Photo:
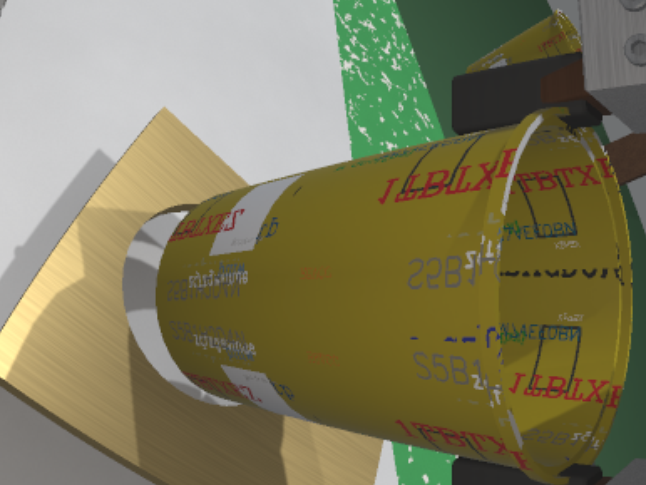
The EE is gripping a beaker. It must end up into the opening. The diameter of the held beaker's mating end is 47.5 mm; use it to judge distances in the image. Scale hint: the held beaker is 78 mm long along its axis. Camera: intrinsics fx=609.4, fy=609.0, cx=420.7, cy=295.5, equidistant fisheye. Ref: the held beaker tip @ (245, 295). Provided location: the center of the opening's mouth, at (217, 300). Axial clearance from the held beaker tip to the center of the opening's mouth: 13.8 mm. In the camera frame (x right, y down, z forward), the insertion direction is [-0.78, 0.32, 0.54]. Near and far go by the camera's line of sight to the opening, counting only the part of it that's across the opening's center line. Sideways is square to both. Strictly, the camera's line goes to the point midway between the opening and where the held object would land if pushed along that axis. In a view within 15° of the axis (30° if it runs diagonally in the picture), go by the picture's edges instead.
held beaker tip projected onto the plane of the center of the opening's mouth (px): (212, 314)
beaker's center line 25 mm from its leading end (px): (323, 295)
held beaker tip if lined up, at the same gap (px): (249, 281)
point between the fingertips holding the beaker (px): (465, 295)
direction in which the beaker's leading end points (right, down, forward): [-0.82, 0.00, 0.58]
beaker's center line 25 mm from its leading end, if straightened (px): (319, 256)
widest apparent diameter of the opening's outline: 211 px
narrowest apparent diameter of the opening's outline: 161 px
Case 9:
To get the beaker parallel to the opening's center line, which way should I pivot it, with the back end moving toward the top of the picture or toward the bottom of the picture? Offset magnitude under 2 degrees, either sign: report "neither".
up
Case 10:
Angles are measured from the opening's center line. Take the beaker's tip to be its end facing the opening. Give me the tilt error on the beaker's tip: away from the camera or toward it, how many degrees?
Away from the camera, 8°
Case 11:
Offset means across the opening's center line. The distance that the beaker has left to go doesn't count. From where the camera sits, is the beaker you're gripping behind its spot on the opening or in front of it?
In front
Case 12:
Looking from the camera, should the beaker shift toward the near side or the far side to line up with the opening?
Far side
